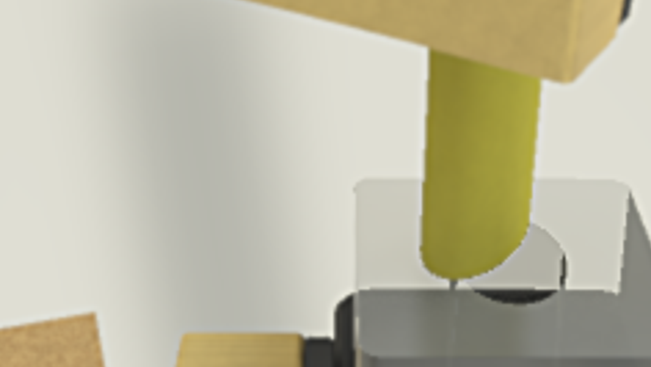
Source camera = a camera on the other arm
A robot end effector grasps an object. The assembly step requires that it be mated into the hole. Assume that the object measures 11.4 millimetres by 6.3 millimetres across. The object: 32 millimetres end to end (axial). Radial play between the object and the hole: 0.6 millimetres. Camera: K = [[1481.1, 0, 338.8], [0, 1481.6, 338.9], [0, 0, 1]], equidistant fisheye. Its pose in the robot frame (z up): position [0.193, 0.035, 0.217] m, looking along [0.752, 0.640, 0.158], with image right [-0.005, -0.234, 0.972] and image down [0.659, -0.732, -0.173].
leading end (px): [475, 232]
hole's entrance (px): [508, 257]
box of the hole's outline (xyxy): [451, 215, 566, 303]
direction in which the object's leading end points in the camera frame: [0.00, 0.78, 0.63]
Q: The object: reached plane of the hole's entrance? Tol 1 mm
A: yes
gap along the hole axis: 0.9 mm
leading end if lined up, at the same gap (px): [509, 244]
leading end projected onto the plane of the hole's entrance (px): [475, 244]
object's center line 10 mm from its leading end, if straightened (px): [482, 91]
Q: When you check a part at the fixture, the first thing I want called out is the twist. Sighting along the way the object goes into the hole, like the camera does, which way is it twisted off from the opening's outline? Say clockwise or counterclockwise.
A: clockwise
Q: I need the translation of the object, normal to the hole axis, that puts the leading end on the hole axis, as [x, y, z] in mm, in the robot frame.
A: [-0.6, -2.1, 1.6]
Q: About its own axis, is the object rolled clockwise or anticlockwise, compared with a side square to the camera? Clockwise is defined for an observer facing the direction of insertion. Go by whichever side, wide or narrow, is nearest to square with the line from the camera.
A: clockwise
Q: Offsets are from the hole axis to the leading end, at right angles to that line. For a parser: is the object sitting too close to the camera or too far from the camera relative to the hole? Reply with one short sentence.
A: It is too far from the camera.
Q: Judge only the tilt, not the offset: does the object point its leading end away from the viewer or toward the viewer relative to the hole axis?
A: away
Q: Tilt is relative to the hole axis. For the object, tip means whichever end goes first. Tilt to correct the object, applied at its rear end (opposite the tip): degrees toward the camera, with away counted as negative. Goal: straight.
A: -8°
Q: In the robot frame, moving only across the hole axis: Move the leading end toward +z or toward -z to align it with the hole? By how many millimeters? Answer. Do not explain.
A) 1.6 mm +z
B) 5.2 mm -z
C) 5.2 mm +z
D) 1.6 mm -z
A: A
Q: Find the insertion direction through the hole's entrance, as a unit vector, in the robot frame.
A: [0.95, -0.30, -0.07]
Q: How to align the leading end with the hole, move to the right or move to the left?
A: right
